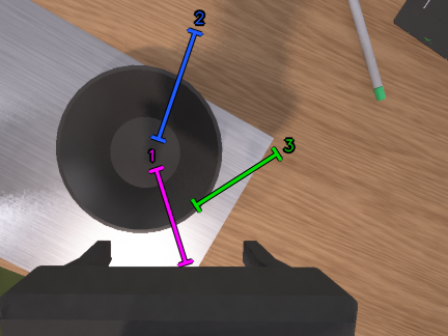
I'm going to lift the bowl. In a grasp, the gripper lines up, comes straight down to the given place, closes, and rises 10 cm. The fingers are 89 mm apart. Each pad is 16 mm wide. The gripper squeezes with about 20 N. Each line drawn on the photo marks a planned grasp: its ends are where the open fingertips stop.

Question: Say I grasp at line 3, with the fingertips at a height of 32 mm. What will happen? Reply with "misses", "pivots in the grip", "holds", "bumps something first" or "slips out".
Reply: bumps something first
